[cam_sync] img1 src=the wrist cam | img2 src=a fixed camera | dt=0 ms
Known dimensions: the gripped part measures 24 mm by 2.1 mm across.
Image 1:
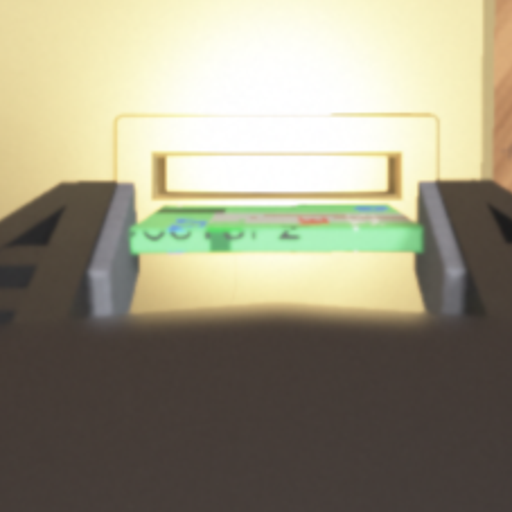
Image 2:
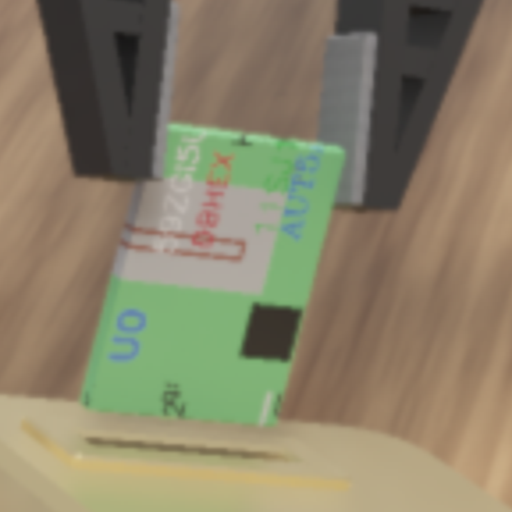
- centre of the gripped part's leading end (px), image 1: (276,213)
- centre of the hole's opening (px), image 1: (276,175)
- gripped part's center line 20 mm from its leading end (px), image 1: (276,228)
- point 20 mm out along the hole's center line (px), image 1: (276,181)
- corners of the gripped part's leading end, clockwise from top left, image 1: (164,204), (388,202), (388,222), (164,223)
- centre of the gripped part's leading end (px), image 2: (178,416)
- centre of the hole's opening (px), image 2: (189,445)
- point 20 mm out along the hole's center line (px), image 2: (236,271)
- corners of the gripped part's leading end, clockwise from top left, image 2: (78,404), (265,421), (275,427), (87,411)
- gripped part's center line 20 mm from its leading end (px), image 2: (222,241)
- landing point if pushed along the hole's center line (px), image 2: (173,433)
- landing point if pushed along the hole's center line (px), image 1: (276,212)

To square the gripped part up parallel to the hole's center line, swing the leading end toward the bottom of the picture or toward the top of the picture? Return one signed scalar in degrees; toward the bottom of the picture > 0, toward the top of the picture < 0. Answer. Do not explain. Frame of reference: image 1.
1

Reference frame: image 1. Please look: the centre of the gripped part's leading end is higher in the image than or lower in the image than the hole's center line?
lower

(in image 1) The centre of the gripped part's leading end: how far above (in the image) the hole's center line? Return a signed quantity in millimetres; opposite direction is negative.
-3.9

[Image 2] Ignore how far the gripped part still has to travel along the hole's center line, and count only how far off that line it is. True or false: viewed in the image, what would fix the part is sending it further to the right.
True

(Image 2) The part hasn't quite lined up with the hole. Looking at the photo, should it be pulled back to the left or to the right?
It should be pulled back to the right.
